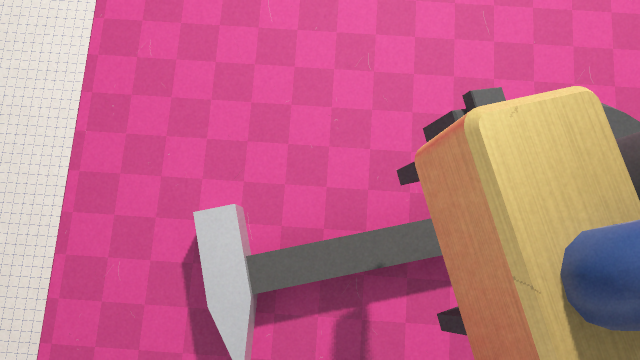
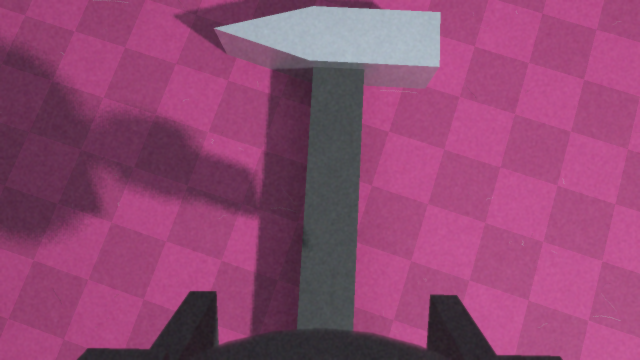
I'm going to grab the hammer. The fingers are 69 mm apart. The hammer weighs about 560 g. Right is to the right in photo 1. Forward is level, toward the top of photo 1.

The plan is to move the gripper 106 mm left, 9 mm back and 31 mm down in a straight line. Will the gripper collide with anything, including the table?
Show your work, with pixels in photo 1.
Path of the gripper's tip: (433, 243) to (247, 259)
Height above the table: 68 mm to 36 mm
Nothing is in the way.
Answer: No.
